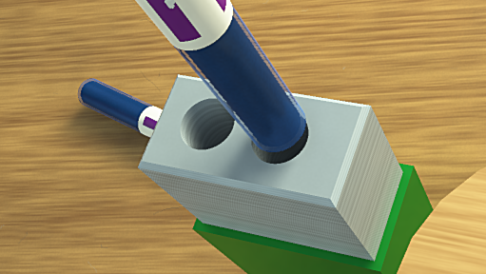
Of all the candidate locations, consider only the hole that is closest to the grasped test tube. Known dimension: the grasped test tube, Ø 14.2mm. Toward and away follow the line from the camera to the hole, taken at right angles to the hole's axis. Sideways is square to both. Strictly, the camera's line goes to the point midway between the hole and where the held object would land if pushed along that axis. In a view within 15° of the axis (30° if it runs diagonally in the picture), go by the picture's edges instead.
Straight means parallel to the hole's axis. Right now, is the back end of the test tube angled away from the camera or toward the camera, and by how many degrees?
Away from the camera, 3 degrees
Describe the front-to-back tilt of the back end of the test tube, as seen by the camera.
Leaning away from the camera
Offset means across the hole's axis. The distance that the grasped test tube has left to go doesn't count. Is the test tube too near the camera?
No
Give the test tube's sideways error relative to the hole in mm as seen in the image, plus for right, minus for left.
+1 mm
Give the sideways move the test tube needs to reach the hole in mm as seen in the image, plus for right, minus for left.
-1 mm
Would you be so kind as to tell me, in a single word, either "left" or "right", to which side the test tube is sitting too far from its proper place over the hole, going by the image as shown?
right
